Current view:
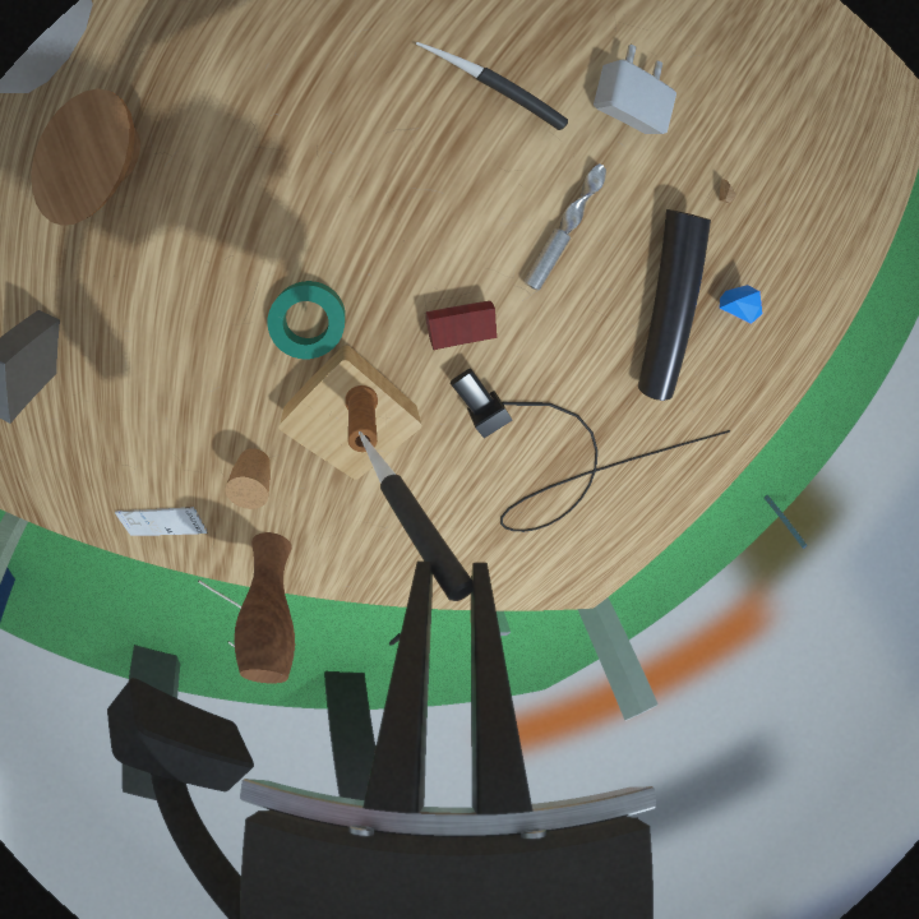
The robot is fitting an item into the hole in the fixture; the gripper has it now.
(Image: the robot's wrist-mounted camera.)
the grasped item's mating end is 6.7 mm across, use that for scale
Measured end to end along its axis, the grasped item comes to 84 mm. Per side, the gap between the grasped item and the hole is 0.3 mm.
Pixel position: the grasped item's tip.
x=360, y=432
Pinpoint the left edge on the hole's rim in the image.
x=355, y=441
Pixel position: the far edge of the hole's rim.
x=363, y=447
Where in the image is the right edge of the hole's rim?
x=370, y=440
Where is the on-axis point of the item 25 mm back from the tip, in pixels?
x=381, y=468
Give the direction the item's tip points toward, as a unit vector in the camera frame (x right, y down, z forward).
[-0.51, -0.58, 0.64]
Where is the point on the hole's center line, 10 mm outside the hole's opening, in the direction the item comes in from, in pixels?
x=363, y=455
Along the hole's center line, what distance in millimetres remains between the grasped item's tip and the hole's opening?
11.9 mm
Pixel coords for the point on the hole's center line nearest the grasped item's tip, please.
x=363, y=457
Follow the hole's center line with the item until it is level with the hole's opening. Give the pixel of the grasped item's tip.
x=359, y=416
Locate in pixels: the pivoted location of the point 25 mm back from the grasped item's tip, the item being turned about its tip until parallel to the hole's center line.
x=361, y=473
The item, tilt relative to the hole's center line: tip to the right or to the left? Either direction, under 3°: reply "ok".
left
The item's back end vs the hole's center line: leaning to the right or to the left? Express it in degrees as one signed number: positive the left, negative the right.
-17
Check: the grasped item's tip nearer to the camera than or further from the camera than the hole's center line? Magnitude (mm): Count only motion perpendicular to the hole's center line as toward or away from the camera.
13.8 mm nearer
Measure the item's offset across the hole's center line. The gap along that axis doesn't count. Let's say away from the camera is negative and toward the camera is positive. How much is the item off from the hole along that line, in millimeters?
+13.8 mm
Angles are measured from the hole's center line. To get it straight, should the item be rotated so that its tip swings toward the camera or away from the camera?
Toward the camera
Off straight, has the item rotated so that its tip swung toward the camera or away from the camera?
Away from the camera
